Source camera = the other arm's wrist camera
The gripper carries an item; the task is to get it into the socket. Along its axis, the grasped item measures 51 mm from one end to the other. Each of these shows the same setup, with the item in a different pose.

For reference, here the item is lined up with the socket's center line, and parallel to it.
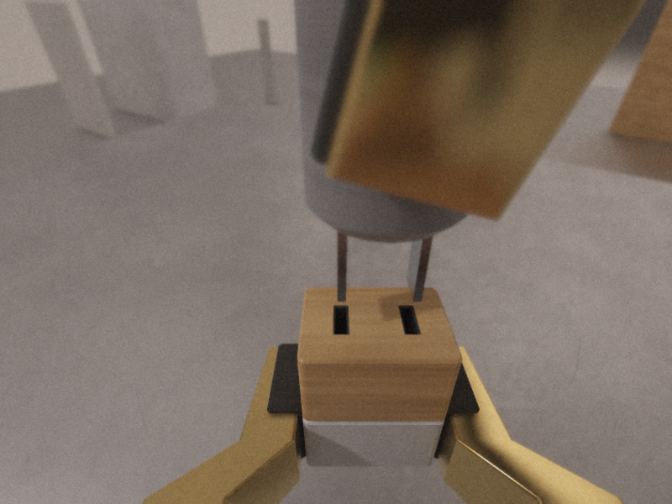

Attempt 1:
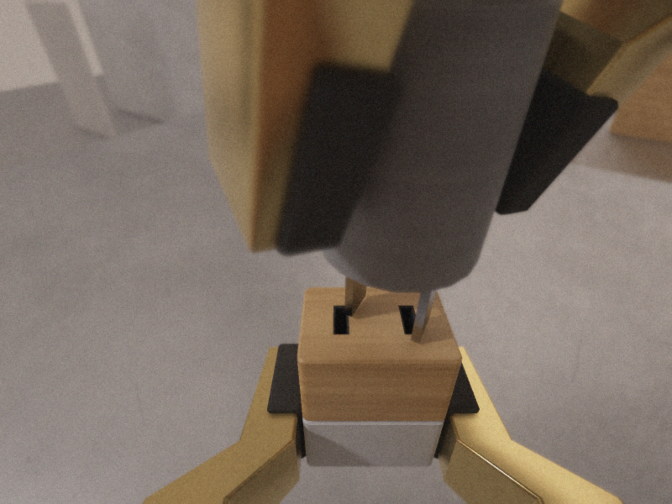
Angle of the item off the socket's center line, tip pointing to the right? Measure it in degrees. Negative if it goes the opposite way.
-0.9
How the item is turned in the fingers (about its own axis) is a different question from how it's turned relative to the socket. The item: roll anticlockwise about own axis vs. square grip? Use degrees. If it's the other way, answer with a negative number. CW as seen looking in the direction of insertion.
32.2
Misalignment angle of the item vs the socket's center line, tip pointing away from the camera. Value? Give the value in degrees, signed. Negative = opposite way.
5.1
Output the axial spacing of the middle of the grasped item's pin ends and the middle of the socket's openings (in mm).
0.7 mm
